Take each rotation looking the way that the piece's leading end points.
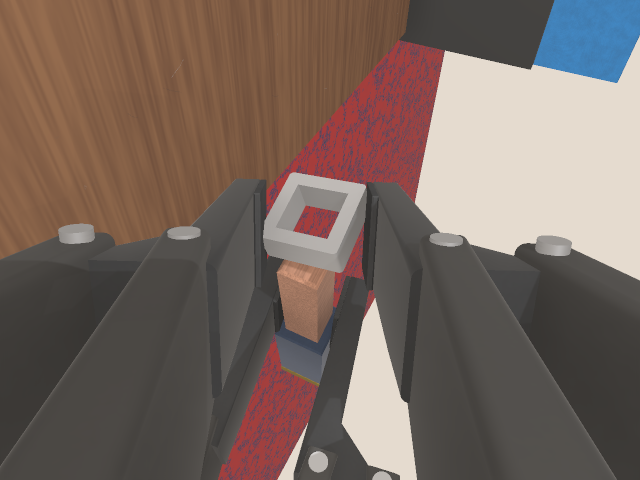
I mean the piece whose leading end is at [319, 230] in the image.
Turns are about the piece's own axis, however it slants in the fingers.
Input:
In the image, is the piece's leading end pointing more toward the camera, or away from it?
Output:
away
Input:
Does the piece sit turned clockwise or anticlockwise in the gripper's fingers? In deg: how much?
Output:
22 degrees clockwise
